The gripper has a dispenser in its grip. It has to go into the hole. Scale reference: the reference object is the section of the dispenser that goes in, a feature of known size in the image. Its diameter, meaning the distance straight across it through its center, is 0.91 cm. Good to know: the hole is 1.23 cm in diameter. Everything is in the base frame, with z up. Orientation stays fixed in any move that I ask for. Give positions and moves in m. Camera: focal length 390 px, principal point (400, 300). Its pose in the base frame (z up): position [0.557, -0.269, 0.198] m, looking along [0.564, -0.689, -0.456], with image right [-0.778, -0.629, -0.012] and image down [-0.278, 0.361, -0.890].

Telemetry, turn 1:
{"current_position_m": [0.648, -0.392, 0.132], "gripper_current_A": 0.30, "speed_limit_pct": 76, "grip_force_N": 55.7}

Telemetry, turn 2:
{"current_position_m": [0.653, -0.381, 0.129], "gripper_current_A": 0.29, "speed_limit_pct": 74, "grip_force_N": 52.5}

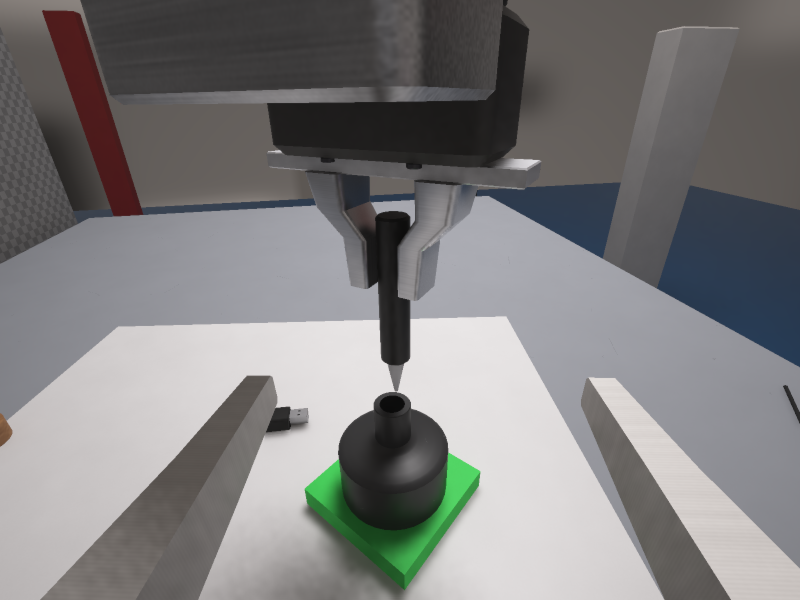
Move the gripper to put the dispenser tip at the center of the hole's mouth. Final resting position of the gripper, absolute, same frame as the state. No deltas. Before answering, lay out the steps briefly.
Now at [0.653, -0.381, 0.129]
Move by [0.000, 0.004, -0.006]
x: 0.653 + 0.000 = 0.653
y: -0.381 + 0.004 = -0.377
z: 0.129 - 0.006 = 0.123
=> [0.653, -0.377, 0.123]
